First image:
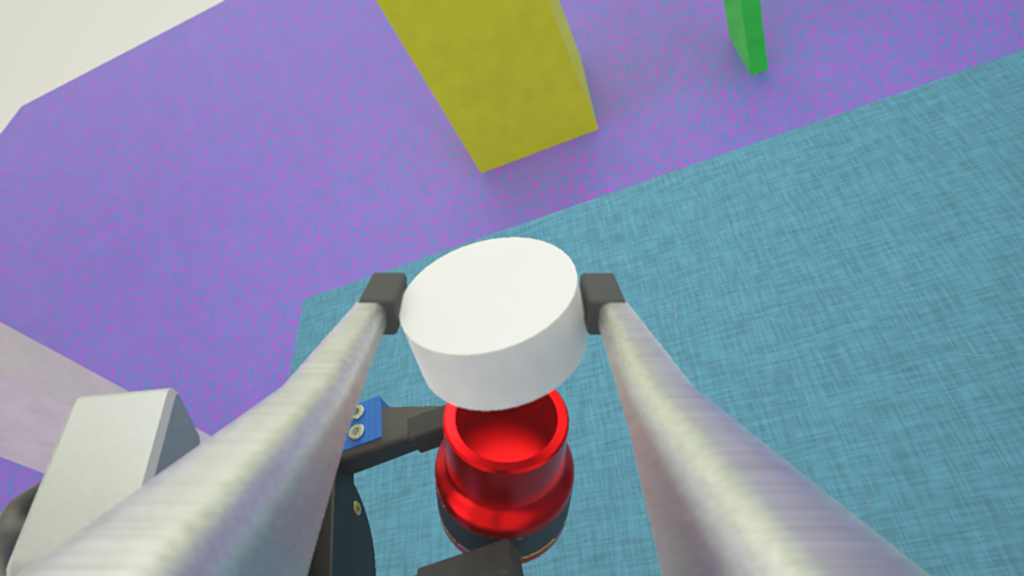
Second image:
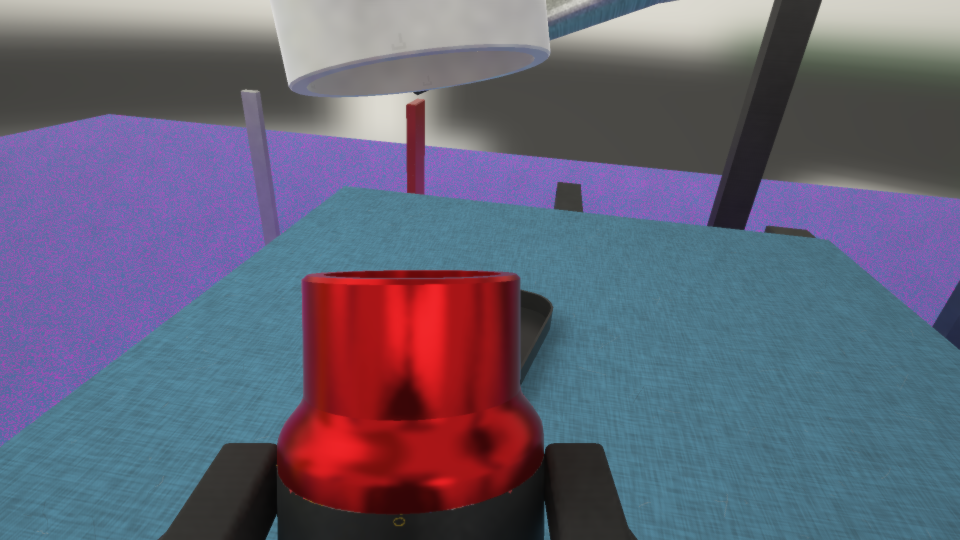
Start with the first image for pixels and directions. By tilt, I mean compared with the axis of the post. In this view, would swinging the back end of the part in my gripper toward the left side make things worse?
Yes
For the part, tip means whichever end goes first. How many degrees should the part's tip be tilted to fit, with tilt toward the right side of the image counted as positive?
-14°
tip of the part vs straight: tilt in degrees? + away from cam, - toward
-5°
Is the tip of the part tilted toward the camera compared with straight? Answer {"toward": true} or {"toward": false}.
{"toward": true}
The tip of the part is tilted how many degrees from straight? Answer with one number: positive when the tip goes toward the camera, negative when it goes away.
+5°
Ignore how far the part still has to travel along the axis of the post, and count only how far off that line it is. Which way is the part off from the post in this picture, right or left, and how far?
Left, 1.2 mm
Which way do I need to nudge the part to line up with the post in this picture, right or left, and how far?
Right, 1.2 mm
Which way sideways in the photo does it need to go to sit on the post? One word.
right
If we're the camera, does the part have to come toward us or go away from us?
away from us
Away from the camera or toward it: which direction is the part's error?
Toward the camera.
